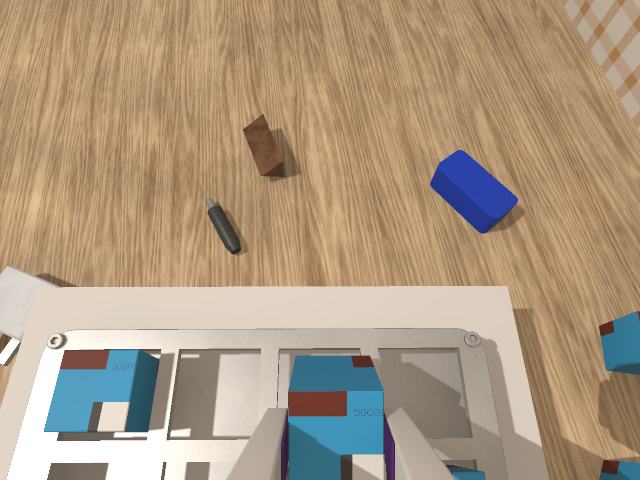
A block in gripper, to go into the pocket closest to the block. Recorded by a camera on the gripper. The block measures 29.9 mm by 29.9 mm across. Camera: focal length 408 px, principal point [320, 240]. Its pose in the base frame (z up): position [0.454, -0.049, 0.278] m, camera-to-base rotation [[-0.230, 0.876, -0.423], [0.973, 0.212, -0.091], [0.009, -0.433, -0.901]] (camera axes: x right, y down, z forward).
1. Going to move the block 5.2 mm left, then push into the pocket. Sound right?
No. Swing the block's top 27° toward the top of the picture, pivoting on its bottom. Then make that move, and guide it straight in.
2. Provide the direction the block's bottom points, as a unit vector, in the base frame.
[-0.44, -0.09, -0.89]
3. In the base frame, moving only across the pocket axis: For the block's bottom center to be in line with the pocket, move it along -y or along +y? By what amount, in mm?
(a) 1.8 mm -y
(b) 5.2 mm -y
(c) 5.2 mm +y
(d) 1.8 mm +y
b
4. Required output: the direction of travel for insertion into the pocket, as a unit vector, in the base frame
[0.00, 0.00, -1.00]
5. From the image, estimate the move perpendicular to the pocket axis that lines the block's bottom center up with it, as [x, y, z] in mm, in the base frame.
[0.3, -5.2, 0.0]
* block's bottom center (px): [332, 392]
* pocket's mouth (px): [319, 391]
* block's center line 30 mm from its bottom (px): [335, 427]
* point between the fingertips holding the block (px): [335, 423]
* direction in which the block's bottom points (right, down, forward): [0.00, -0.02, 1.00]
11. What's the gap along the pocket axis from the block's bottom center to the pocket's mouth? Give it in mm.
Can't tell exactly when looking along the axis: roughly 0 to 18 mm. A look from the side would help.
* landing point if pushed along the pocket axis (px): [332, 393]
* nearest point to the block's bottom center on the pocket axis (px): [320, 389]
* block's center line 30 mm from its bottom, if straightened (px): [336, 383]
